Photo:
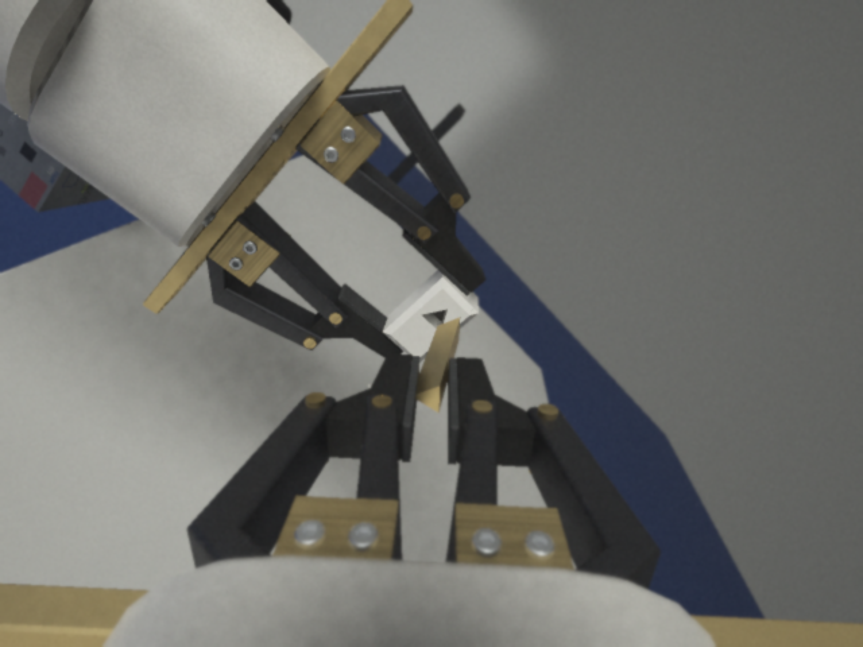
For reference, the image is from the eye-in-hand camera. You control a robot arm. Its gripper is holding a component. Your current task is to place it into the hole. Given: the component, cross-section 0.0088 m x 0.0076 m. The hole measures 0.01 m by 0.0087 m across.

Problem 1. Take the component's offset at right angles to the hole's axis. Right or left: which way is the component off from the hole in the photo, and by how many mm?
Right, 5.8 mm
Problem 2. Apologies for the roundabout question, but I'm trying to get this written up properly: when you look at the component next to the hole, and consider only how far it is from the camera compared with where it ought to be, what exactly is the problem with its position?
It's too close to the camera
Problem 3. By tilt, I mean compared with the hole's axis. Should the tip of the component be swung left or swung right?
It should be swung left.
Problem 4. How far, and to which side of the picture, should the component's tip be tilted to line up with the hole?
6.9° to the left
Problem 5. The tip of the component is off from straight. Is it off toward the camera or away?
toward
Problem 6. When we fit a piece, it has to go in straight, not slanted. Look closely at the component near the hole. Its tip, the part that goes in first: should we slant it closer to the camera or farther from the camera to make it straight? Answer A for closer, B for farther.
B
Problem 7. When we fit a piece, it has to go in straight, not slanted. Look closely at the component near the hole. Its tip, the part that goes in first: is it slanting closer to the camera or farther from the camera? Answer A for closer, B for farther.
A
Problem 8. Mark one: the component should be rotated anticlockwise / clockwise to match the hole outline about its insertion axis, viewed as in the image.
clockwise
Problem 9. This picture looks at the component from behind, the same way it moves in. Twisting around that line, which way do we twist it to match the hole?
Clockwise.
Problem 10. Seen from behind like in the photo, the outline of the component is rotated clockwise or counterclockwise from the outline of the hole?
counterclockwise
